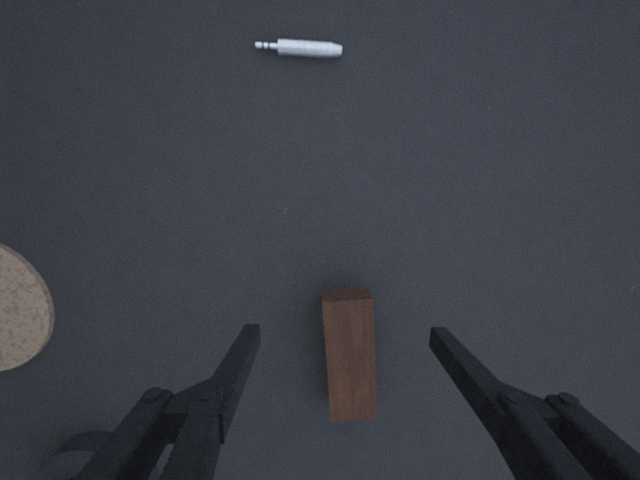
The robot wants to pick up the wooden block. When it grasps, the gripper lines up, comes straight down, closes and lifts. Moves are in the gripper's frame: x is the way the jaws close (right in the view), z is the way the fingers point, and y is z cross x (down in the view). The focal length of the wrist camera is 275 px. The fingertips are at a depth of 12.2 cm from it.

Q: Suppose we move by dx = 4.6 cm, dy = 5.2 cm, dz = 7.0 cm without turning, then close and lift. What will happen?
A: A finger hits the wooden block on the way in.

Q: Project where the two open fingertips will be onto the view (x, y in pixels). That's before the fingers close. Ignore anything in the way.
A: (344, 350) and (446, 351)

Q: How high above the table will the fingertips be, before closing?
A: 0.7 cm
